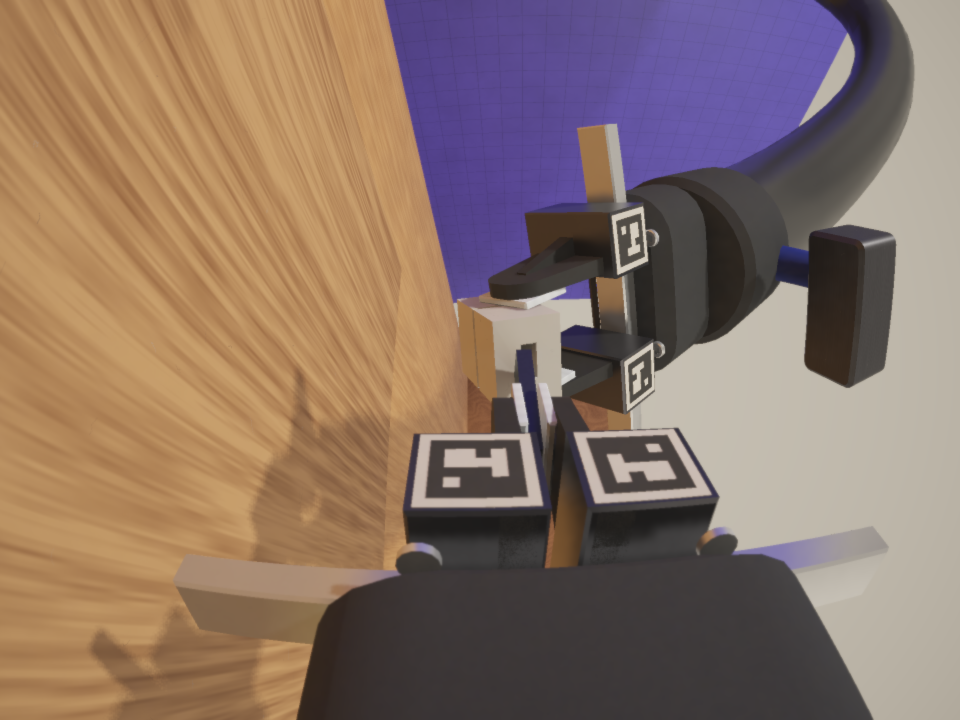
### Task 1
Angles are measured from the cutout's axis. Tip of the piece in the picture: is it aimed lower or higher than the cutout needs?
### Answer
higher

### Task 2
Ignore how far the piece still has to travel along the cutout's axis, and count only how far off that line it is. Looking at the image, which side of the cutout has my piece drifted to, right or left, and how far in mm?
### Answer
Left, 2 mm

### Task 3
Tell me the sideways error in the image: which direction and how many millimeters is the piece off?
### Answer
Left, 2 mm

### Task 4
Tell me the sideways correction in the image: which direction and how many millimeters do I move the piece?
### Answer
Right, 2 mm

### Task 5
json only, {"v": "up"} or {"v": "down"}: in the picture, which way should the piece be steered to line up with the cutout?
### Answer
{"v": "down"}

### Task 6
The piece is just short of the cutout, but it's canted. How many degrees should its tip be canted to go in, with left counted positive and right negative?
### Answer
+14°

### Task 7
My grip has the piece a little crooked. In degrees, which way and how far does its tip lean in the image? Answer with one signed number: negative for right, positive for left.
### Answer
-14°
